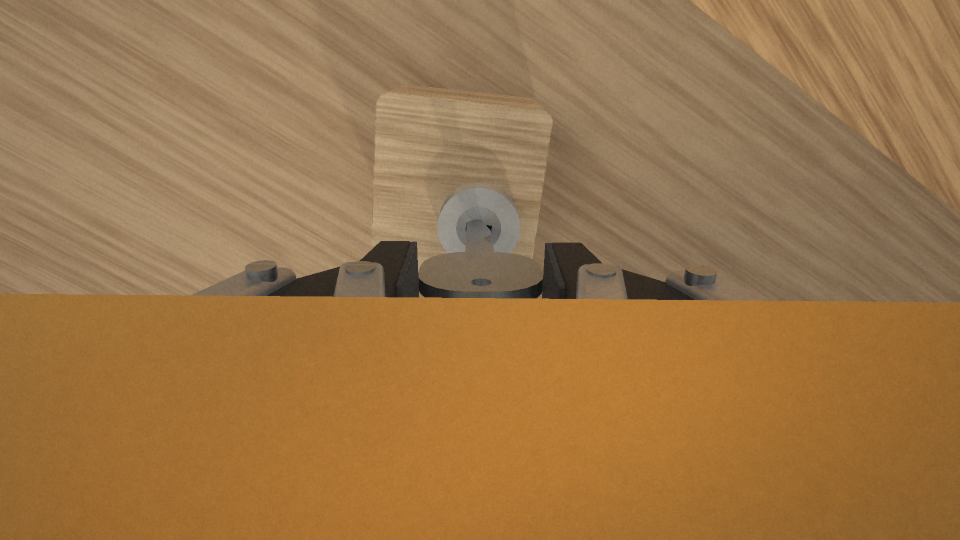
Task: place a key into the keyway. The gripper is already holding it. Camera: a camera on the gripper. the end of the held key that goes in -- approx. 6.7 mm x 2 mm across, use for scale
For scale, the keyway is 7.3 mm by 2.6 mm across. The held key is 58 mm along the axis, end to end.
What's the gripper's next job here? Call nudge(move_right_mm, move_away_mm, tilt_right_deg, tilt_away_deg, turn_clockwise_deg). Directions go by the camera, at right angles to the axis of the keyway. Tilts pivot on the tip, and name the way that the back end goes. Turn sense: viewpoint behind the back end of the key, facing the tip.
nudge(0.0, 1.8, -1, 3, 6)

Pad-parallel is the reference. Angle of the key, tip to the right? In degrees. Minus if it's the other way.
-1
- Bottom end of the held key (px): (478, 222)
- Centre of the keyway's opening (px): (478, 228)
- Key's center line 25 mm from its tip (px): (479, 248)
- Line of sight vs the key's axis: 14°
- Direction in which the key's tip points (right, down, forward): [-0.01, -0.32, 0.95]
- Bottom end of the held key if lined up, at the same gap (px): (478, 228)
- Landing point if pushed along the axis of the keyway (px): (478, 222)
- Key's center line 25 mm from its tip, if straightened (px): (478, 252)
